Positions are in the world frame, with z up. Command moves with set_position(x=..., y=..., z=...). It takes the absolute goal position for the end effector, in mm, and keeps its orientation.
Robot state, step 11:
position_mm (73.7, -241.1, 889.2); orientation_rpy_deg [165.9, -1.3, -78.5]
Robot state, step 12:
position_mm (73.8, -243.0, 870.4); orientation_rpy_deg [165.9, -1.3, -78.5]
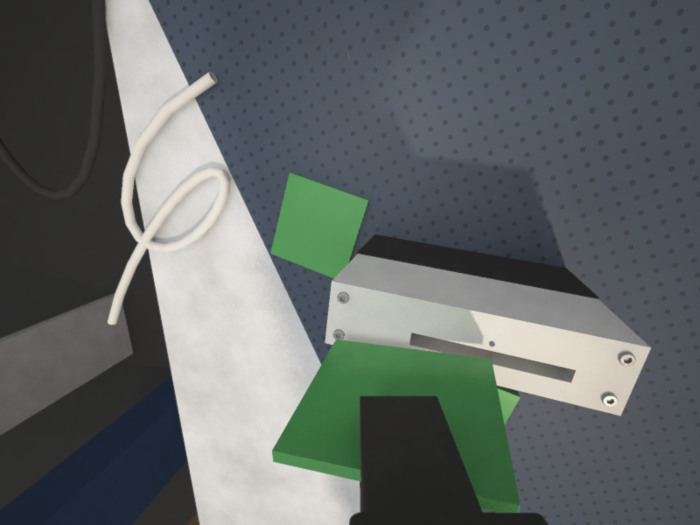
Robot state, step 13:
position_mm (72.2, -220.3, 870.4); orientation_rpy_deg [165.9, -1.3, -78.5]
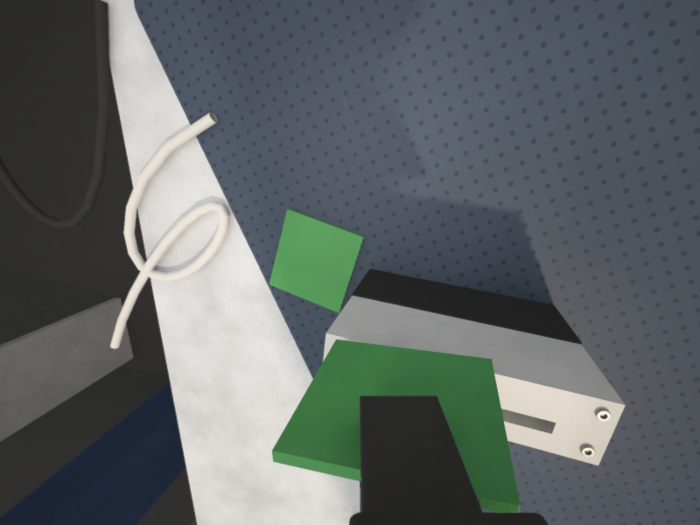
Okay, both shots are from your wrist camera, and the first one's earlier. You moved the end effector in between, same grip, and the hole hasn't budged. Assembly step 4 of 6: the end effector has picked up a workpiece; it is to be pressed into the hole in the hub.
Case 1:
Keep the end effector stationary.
set_position(x=72.2, y=-220.3, z=870.4)
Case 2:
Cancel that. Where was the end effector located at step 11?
(73.7, -241.1, 889.2)
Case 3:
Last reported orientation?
[165.9, -1.3, -78.5]
